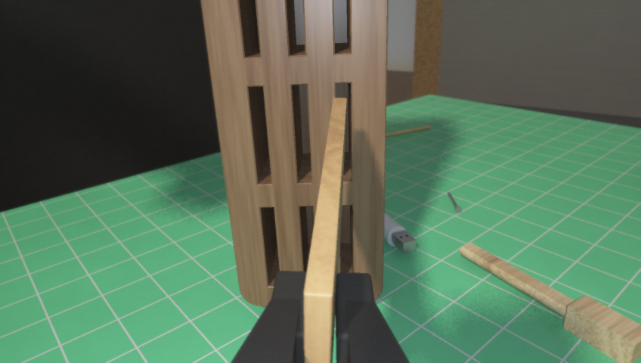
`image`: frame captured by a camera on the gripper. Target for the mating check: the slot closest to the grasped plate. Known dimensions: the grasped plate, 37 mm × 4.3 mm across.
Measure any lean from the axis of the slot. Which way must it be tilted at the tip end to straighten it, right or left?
left
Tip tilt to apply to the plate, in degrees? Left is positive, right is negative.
+4°
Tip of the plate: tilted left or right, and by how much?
Right by 4°
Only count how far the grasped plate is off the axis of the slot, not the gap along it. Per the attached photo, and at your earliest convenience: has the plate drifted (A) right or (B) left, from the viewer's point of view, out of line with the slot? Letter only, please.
B
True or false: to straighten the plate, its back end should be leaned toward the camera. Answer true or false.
true
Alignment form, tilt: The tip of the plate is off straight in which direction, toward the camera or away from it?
The tip is off straight by 6° toward the camera.
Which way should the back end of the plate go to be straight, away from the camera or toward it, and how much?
Toward the camera, 6 degrees.
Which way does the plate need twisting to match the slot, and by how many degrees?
Counterclockwise, 3°
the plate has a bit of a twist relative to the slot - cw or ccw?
cw
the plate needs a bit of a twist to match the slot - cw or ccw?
ccw
